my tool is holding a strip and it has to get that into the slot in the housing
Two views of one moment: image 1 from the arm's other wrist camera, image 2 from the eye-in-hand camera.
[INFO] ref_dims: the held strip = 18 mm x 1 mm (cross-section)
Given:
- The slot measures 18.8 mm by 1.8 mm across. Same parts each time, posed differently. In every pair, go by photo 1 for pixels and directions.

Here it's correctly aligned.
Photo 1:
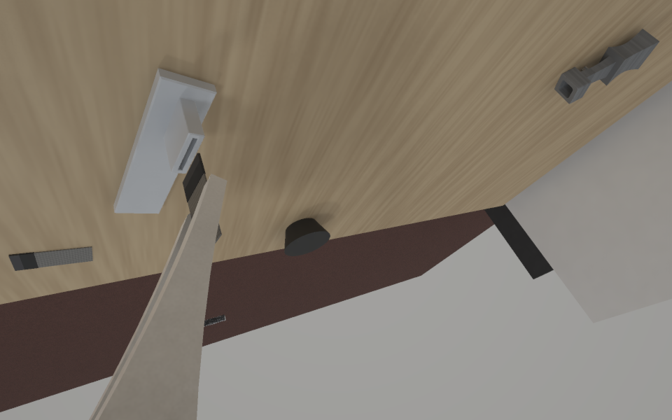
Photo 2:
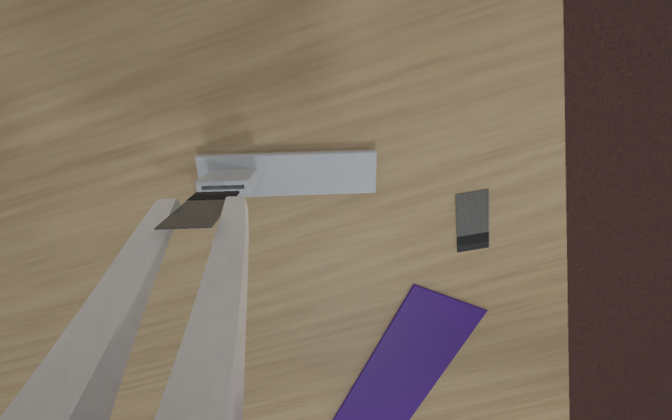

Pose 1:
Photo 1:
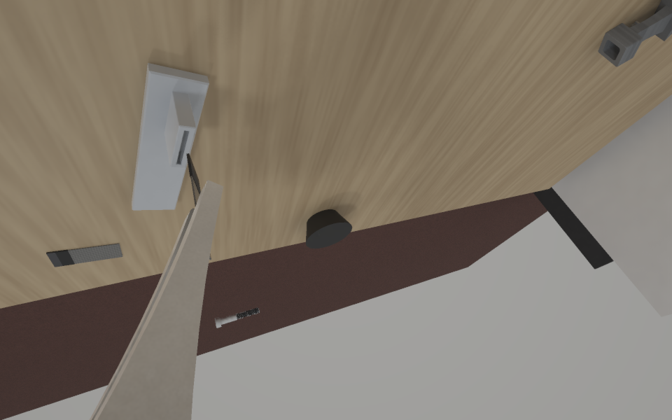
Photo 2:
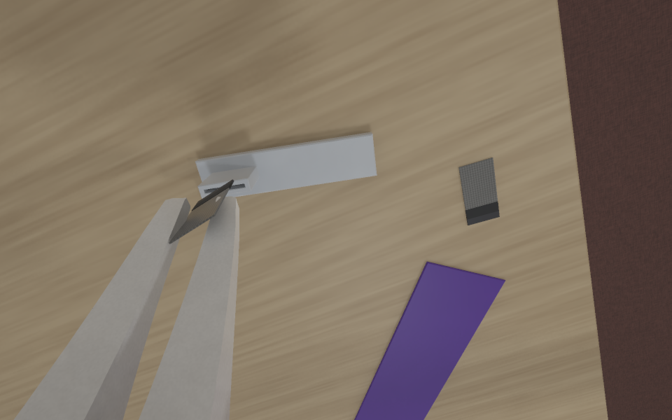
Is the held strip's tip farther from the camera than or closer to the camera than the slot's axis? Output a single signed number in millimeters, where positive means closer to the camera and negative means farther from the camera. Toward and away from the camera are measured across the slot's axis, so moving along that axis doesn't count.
-0.7
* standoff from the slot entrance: 9.7 mm

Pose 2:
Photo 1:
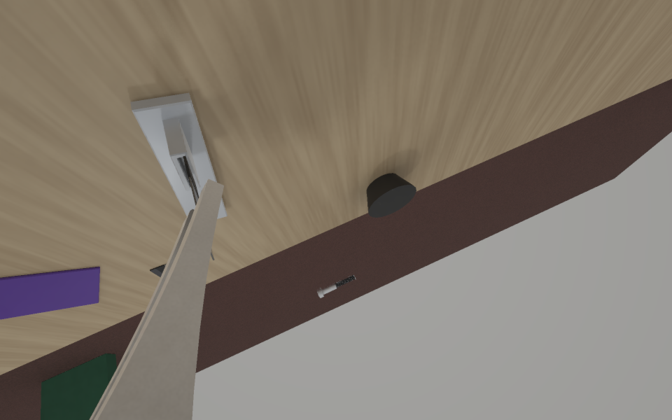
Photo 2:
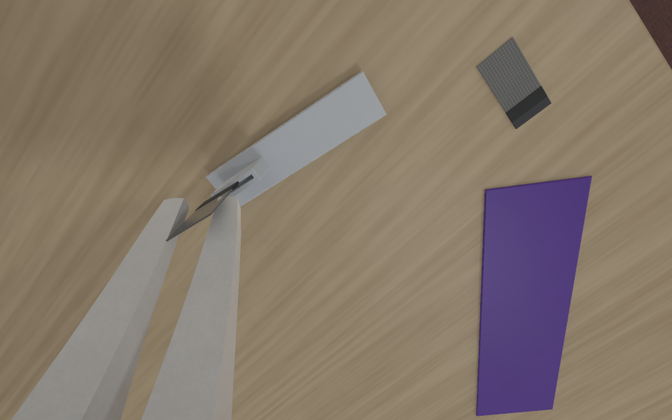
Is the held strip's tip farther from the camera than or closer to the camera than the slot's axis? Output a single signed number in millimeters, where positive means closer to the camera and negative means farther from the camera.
+4.9
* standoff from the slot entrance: 3.2 mm

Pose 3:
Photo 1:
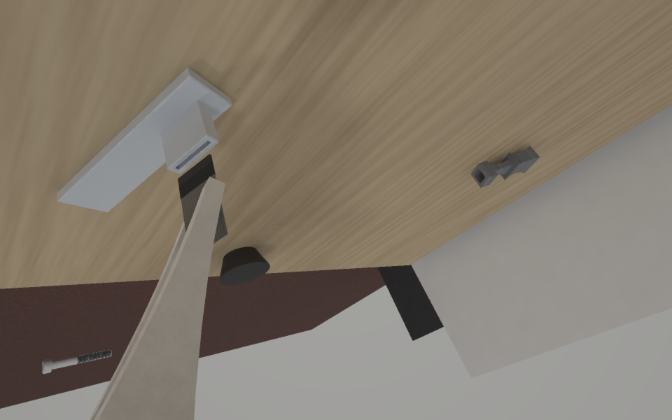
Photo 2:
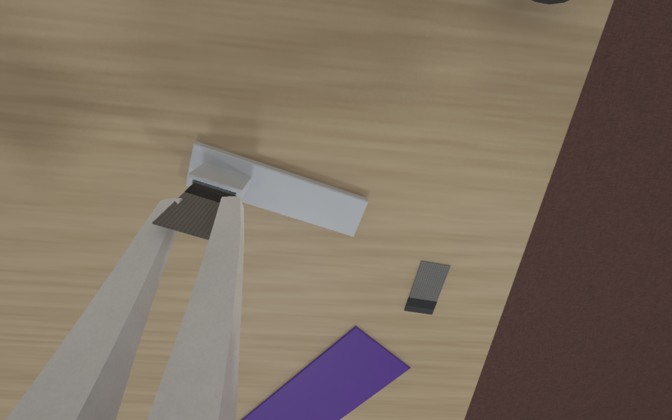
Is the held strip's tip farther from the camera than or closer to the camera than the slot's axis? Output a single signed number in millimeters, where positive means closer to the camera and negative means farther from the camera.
-1.9
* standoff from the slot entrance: 4.0 mm

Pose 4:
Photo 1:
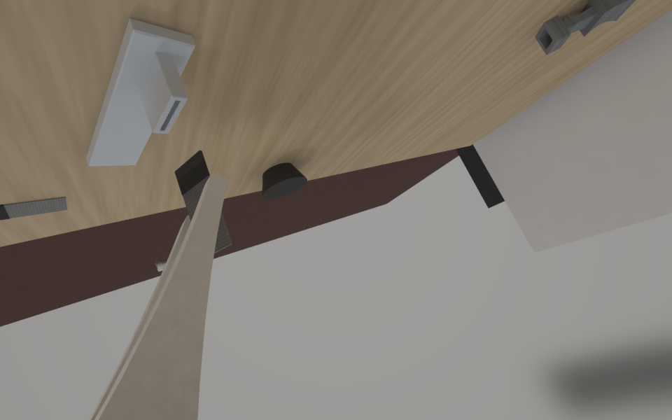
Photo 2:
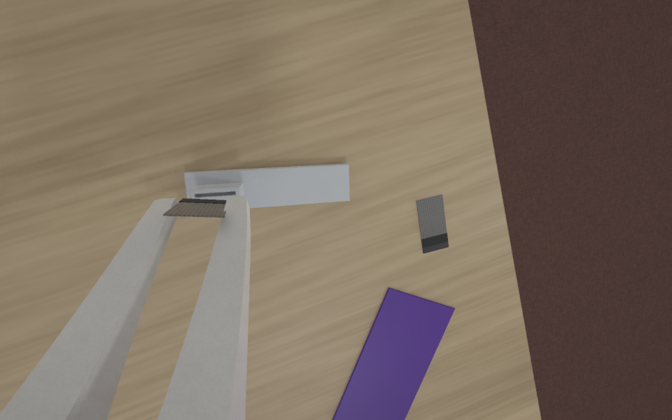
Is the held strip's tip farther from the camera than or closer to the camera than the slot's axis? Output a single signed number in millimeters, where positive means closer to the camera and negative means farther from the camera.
0.0
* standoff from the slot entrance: 20.1 mm
